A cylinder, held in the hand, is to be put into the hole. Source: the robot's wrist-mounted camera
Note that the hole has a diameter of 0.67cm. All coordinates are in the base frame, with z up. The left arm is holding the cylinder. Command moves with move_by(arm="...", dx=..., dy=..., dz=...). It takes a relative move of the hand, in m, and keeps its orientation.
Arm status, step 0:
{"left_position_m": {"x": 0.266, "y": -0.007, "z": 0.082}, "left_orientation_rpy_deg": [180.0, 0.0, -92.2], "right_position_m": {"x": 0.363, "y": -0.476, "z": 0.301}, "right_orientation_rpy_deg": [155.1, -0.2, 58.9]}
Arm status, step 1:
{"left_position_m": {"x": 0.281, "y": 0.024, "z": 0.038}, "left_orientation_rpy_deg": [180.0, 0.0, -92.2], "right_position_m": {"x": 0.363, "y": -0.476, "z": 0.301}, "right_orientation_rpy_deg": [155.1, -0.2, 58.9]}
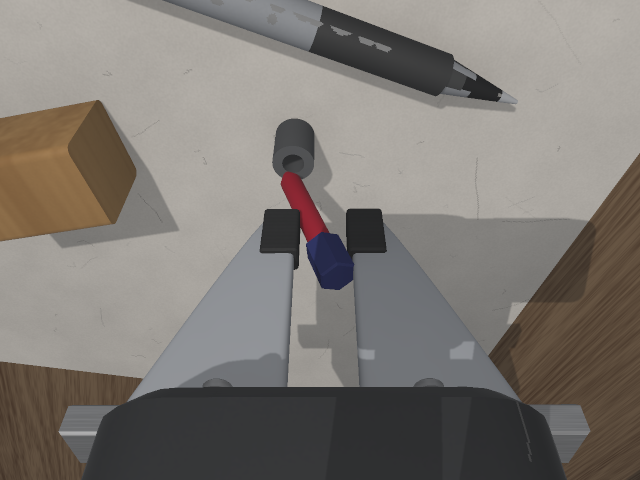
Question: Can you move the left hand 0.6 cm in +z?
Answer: move_by(arm="left", dx=0.000, dy=0.000, dz=0.006)

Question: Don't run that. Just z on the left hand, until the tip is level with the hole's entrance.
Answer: move_by(arm="left", dx=0.000, dy=0.000, dz=-0.001)
